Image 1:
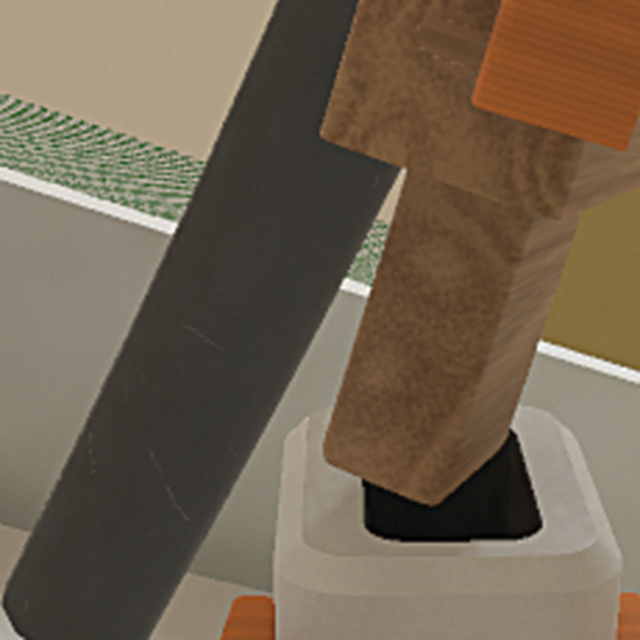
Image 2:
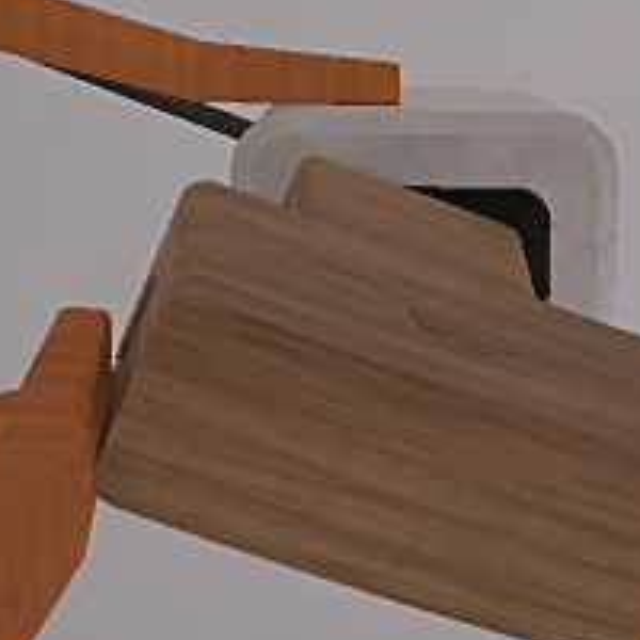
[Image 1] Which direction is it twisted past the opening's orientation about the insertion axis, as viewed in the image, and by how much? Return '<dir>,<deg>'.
clockwise,21.5
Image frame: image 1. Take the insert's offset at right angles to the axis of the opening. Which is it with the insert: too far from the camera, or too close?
Too close to the camera, 2.3 mm.
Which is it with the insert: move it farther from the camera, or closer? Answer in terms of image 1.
Move it farther from the camera, 2.3 mm.
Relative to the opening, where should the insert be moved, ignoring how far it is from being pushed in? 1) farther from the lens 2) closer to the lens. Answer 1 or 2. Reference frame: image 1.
1
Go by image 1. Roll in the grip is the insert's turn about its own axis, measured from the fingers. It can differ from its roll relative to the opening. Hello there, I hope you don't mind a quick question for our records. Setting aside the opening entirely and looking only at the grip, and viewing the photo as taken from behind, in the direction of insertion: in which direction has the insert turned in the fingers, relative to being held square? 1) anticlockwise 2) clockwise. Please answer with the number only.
2
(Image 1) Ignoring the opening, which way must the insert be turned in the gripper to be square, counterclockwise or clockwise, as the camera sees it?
It must be turned counterclockwise in the gripper.
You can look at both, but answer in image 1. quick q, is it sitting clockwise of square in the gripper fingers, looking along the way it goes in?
yes
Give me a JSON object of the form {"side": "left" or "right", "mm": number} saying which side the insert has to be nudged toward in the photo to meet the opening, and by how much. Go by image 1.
{"side": "right", "mm": 2.6}
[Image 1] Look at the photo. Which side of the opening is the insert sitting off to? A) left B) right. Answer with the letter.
A
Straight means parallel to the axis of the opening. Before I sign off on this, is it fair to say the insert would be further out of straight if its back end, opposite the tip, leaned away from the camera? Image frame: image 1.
Yes
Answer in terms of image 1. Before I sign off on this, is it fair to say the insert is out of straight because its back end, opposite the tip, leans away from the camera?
Yes
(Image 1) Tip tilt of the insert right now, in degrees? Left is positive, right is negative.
+16.2°
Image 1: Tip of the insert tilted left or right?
Left
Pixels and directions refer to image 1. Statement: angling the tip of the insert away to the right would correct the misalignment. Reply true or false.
true
